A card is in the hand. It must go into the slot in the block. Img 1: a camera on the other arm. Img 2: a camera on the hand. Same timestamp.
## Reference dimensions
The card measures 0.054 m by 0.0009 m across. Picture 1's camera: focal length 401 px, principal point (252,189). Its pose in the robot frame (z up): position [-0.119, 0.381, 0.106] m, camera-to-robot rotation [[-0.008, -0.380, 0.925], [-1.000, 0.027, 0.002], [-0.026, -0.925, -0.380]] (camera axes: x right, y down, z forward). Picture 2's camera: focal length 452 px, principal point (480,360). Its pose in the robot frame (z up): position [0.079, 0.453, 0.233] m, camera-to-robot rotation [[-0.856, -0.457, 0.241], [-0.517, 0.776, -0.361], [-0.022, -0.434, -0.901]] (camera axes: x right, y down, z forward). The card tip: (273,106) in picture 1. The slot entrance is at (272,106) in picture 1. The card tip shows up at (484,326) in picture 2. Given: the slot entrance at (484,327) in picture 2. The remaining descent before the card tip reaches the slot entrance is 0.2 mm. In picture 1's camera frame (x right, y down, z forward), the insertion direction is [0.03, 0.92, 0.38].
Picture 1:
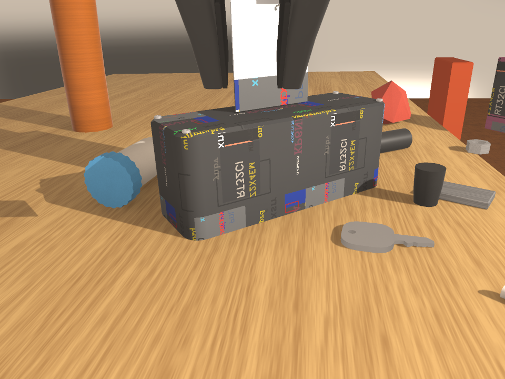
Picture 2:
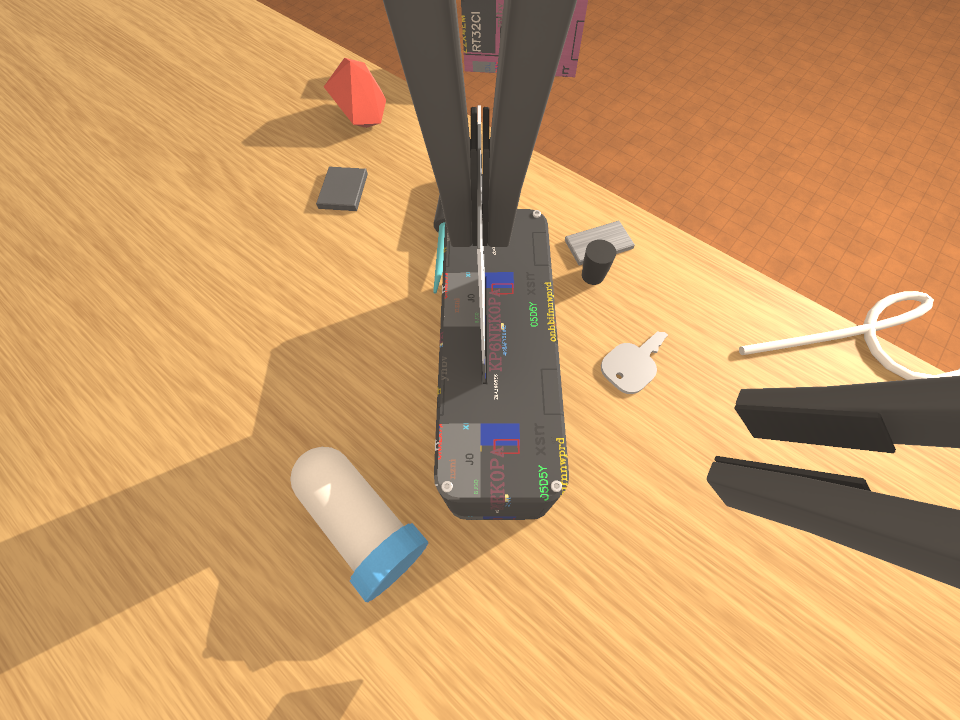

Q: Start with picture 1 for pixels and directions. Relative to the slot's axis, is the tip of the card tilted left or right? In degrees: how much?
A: 0°
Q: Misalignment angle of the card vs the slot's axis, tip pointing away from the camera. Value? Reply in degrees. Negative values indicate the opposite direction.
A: 0
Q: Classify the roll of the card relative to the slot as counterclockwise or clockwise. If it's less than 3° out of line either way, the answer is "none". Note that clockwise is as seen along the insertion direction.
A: none
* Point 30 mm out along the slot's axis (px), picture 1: (272,56)
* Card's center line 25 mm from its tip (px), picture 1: (272,64)
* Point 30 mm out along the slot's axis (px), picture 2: (483,288)
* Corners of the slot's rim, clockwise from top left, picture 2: (482,278), (485,278), (485,381), (482,381)
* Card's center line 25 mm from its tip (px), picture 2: (483,295)
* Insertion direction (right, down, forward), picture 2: [0.02, 0.43, 0.90]
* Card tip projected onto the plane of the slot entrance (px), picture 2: (484,326)
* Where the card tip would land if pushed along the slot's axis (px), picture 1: (273,106)
